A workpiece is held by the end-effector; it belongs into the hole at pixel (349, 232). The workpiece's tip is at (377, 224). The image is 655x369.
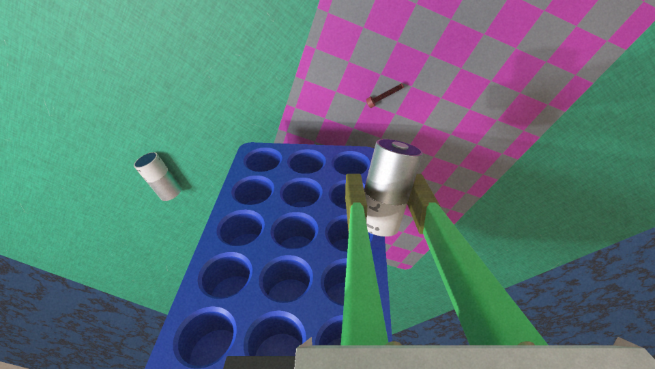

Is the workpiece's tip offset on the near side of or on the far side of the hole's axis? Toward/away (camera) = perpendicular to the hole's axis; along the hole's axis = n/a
Near side

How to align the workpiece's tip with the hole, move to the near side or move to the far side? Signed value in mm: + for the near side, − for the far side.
-5

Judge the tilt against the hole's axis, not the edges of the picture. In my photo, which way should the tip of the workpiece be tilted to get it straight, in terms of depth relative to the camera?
Away from the camera

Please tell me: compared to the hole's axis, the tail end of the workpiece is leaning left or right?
Right

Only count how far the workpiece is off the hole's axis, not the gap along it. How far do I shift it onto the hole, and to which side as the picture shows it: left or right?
17 mm to the left

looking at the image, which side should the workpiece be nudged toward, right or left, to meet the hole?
left
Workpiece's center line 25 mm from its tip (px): (387, 187)
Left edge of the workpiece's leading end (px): (356, 219)
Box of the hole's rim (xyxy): [328, 216, 370, 249]
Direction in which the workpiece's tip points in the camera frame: [-0.19, 0.89, 0.41]
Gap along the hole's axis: 17 mm
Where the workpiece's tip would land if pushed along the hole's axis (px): (374, 241)
